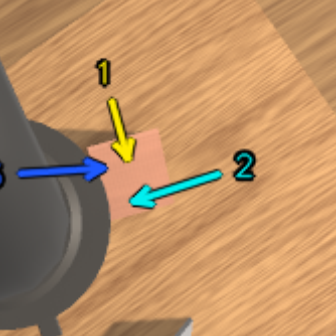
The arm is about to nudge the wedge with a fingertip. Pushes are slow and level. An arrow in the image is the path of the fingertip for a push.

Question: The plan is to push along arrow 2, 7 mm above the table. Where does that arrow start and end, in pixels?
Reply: From [218, 174] to [134, 201]

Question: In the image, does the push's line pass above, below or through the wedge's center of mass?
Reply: Below it

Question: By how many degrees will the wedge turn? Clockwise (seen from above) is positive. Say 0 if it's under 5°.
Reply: 43
